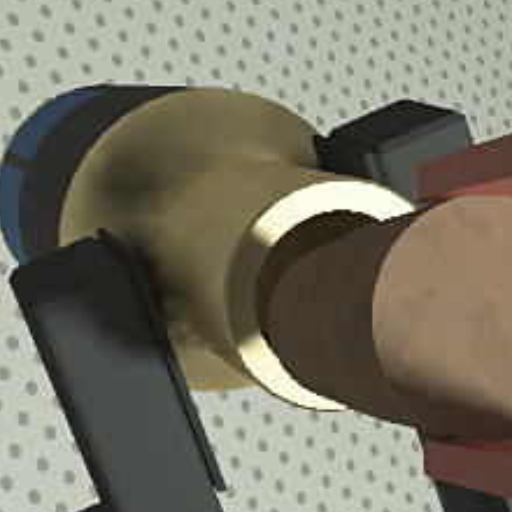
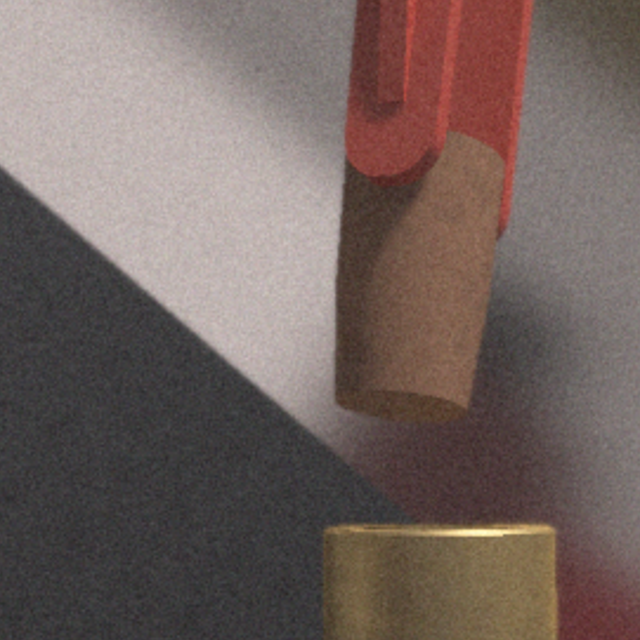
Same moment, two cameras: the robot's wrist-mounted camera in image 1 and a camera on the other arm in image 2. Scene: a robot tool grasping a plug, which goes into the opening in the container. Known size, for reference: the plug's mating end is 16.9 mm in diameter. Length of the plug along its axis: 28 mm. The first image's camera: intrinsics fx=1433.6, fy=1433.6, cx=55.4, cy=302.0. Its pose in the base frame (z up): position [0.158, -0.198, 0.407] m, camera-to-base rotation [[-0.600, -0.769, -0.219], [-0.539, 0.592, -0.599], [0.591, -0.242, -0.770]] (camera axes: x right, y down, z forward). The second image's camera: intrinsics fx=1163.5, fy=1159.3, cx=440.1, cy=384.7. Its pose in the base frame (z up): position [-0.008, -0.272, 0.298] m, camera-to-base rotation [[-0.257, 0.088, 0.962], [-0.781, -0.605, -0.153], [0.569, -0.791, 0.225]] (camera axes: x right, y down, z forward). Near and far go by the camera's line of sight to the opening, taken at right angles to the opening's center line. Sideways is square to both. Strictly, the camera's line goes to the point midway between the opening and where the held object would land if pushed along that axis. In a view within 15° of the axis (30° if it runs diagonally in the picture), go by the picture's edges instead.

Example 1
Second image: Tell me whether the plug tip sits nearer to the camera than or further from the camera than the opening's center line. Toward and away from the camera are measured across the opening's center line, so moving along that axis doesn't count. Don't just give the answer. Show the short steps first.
The second image: tip at (400, 406), opening at (439, 527)
The first image: tip at (342, 322), opening at (338, 296)
Let g be the gap along the axis, d the offset away from the second image's camera, and s the offset to the right in the second image
s ≈ -4.0 mm
In the second image it looks 12.7 mm out along the axis: 1.0 g + 0.03 d = 12.7
In the first image it looks 1.2 mm out along the axis: 0.38 g - 0.68 d + 0.63 s = 1.2
Solving: g = 12.7 mm, d = 1.6 mm
Final answer: further
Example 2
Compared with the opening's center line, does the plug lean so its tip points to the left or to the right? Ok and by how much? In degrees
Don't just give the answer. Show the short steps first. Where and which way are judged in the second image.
Tip at (400, 406)
20 mm back along its center line: (418, 231)
If it were straight, that would be at (400, 222)
The difference has a component of 17.2 px to the right
At about 9.19 px/mm, that's 17.2 / 9.19 = 1.9 mm
Its tail end leans asin(1.9 / 20) = 5° that way, so its tip points to the left
Final answer: left, 5 degrees
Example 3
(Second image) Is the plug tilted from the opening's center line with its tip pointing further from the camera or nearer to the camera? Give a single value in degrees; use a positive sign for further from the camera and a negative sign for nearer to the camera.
-9
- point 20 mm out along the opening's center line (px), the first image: (419, 331)
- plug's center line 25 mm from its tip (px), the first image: (468, 318)
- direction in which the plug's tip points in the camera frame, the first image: [-0.18, 0.02, 0.98]
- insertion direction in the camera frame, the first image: [-0.16, -0.15, 0.98]
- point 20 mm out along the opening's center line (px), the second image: (438, 337)
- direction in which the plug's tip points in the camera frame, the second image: [-0.09, 0.97, -0.24]
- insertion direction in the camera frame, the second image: [0.00, 1.00, -0.09]
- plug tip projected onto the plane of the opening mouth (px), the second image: (400, 527)
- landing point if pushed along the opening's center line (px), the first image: (297, 300)
